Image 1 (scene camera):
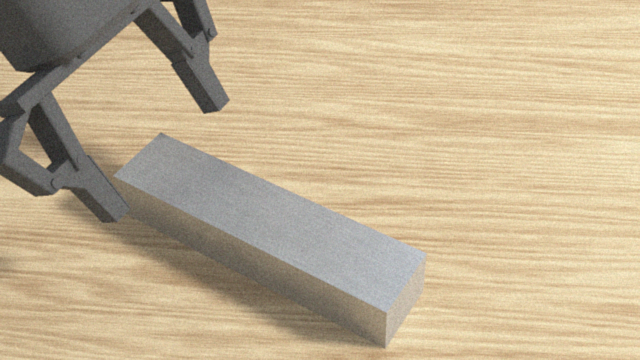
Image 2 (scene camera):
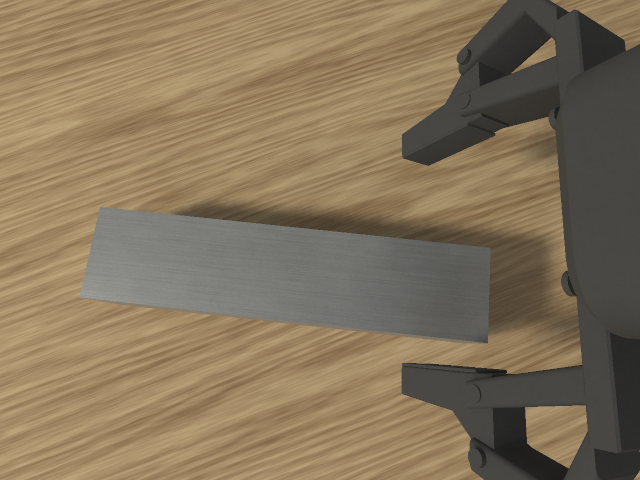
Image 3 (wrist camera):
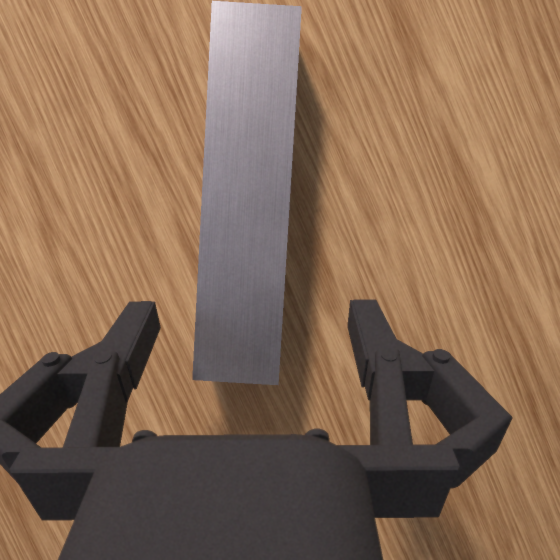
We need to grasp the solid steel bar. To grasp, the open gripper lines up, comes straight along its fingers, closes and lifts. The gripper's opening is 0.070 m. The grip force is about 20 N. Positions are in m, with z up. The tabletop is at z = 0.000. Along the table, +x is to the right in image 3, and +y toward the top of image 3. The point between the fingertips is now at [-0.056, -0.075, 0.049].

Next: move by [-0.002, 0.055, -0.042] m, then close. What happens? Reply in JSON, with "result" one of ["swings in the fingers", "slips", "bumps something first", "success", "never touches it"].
{"result": "success"}
